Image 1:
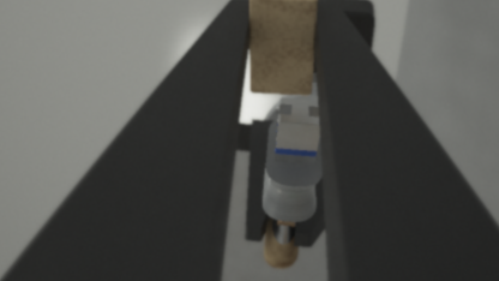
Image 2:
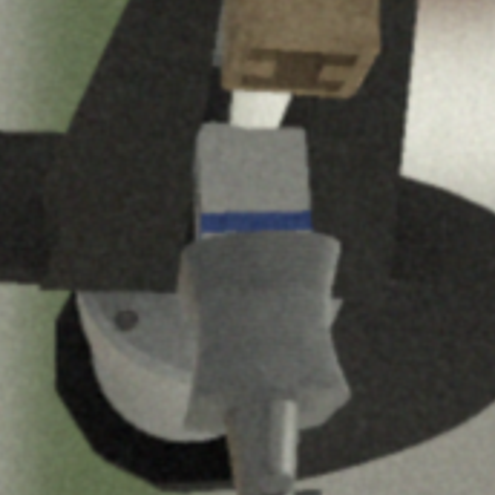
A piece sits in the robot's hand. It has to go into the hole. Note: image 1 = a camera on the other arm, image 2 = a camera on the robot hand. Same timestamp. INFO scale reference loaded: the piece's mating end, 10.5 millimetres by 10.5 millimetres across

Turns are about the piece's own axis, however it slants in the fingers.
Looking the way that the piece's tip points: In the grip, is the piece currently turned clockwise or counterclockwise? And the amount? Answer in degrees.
Clockwise, 7 degrees
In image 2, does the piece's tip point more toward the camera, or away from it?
Away
